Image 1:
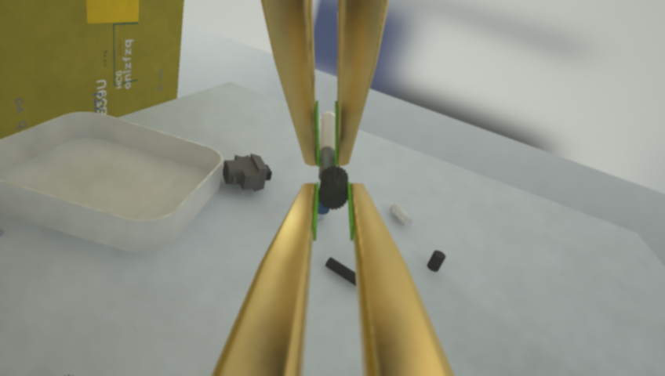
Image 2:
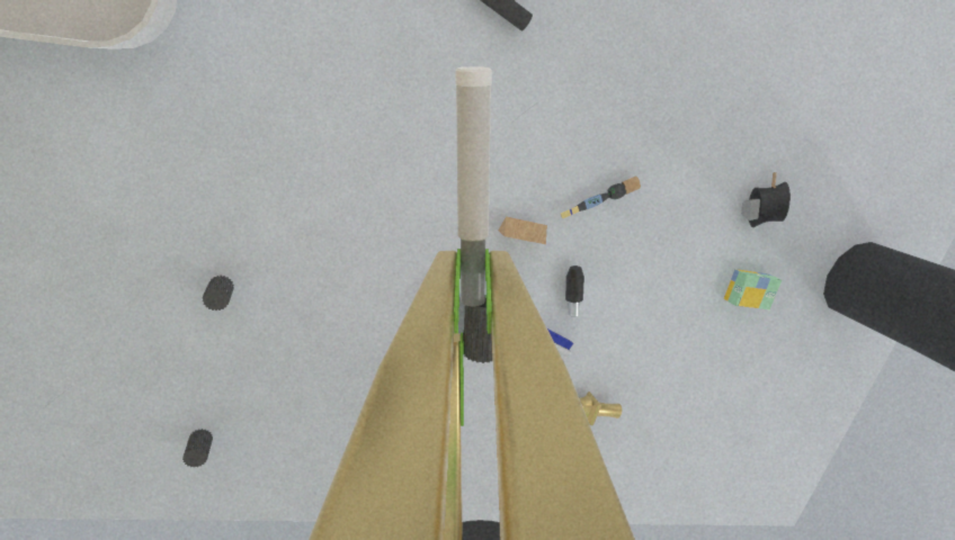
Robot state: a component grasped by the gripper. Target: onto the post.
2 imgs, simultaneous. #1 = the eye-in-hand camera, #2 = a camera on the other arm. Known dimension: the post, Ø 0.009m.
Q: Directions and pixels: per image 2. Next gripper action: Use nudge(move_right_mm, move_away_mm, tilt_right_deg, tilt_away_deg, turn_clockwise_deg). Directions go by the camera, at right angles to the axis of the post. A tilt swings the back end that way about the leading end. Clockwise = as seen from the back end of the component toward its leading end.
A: nudge(-4.6, -0.2, 3, 4, 0)
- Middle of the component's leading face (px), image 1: [334, 177]
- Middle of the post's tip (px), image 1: [326, 176]
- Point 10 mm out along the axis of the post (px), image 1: [326, 186]
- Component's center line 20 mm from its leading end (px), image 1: [332, 195]
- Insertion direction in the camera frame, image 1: [0.01, -0.55, 0.83]
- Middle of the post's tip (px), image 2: [472, 300]
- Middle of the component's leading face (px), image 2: [485, 302]
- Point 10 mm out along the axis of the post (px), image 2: [472, 323]
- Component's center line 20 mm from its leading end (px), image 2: [482, 349]
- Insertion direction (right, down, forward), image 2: [0.01, -0.91, -0.42]
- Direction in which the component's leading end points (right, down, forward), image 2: [0.05, -0.94, -0.35]
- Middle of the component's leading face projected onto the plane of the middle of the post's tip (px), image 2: [485, 300]
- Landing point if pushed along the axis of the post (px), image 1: [334, 176]
